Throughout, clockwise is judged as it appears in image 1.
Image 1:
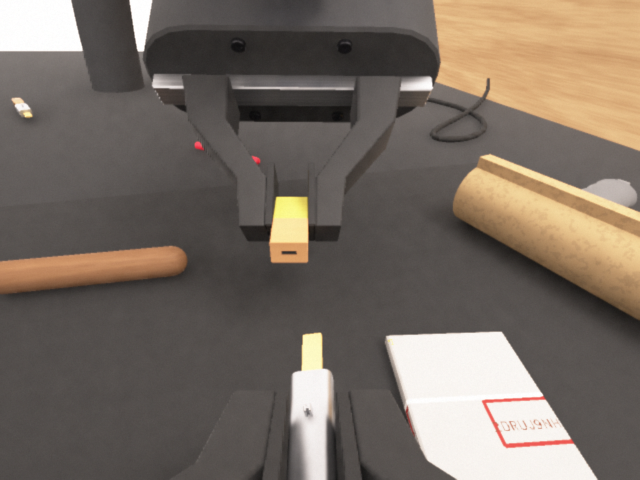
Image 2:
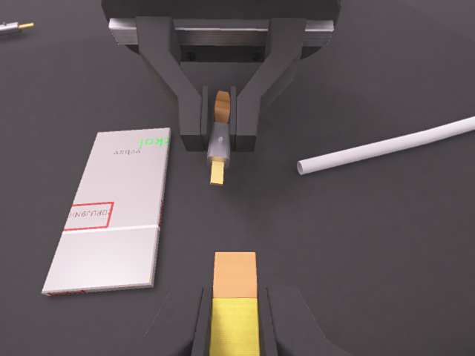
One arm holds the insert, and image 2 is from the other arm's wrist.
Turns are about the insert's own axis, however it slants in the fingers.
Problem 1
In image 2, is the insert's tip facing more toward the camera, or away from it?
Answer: toward
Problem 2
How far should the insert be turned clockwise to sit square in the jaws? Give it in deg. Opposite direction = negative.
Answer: +10.2
